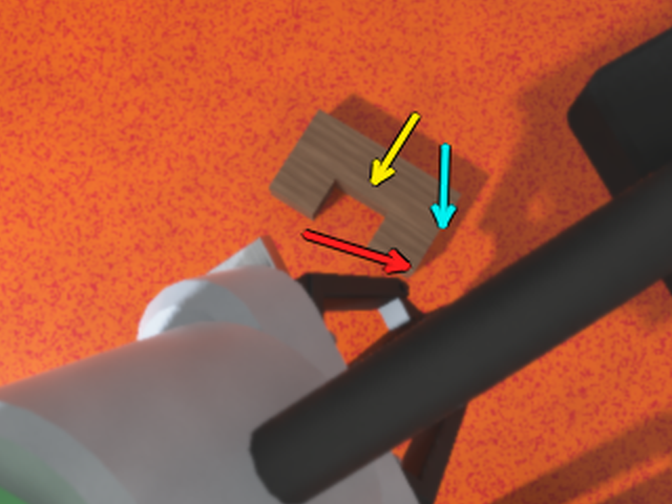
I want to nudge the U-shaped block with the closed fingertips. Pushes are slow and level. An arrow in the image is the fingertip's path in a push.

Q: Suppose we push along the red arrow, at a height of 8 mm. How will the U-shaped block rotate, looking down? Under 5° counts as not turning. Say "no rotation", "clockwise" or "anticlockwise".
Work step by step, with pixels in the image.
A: The push goes from (306, 234) to (406, 266).
In the image, it goes mostly right.
The center of mass is at (366, 190).
The push's line passes below the center of mass.
Pushing right, below the center of mass, turns it counterclockwise.
Answer: anticlockwise
